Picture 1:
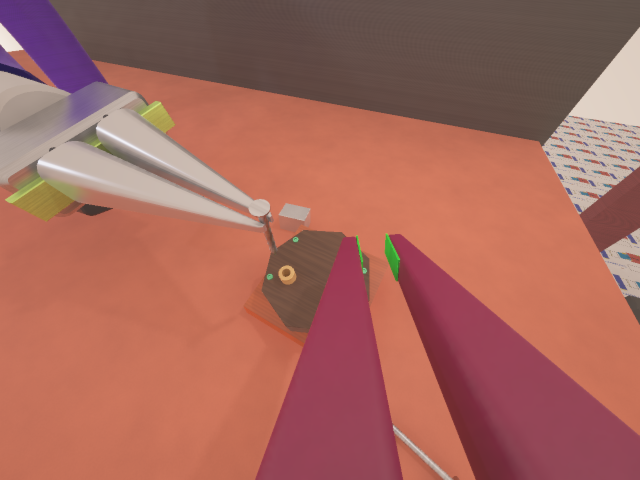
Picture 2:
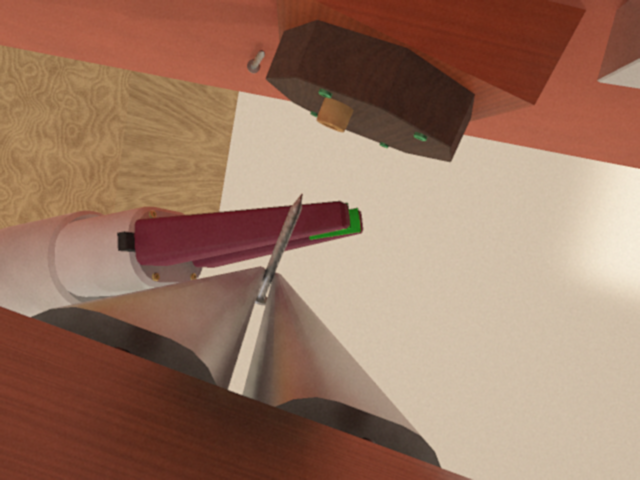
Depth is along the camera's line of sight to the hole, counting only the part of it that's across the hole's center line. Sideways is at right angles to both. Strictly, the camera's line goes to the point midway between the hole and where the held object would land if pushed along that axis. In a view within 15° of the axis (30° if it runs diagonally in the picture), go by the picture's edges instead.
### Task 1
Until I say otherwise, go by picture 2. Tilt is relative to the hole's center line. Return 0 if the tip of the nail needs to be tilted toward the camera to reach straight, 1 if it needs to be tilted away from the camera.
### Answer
1

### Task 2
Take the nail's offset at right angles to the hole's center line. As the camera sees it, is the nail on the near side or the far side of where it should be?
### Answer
the near side
